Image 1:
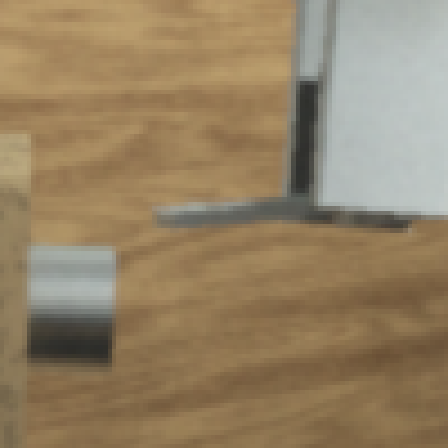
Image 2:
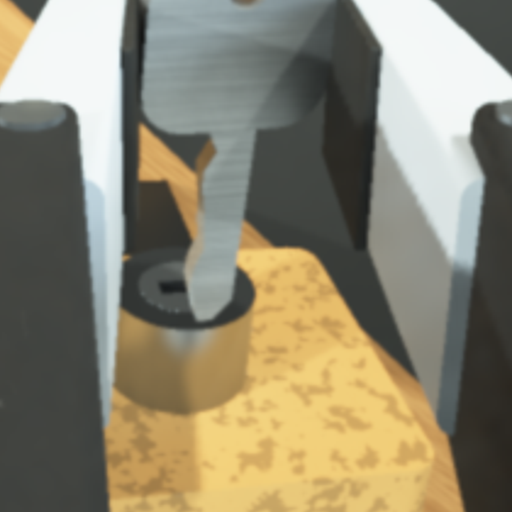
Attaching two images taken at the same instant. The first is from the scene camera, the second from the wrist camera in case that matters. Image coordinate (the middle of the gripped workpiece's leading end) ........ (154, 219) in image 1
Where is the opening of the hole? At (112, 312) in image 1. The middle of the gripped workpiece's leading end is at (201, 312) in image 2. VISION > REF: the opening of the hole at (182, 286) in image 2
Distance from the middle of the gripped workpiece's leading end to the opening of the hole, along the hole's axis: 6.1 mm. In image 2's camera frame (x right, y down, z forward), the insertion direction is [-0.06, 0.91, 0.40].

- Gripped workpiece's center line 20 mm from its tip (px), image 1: (279, 208)
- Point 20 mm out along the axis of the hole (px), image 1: (237, 316)
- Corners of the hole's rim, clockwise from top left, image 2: (157, 281), (202, 279), (207, 291), (161, 294)
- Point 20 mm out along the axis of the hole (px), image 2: (192, 158)
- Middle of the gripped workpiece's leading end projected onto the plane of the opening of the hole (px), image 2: (197, 353)
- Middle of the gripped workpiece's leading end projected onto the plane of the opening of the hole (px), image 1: (115, 217)
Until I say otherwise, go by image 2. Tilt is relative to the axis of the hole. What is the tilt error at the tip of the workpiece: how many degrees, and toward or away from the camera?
7° away from the camera
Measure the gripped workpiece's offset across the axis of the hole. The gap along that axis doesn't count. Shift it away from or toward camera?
Away
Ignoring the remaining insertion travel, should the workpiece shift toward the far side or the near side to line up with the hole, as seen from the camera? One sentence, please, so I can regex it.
It should shift toward the far side.
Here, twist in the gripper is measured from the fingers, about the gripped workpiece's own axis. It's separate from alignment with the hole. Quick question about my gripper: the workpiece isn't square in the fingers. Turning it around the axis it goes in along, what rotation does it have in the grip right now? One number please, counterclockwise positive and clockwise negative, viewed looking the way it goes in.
14°
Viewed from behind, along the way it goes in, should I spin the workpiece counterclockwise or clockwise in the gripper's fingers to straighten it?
clockwise
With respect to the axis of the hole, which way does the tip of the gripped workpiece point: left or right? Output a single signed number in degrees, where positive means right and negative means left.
-1
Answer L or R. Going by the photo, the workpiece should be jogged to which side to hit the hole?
L
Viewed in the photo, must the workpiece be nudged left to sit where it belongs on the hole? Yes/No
Yes
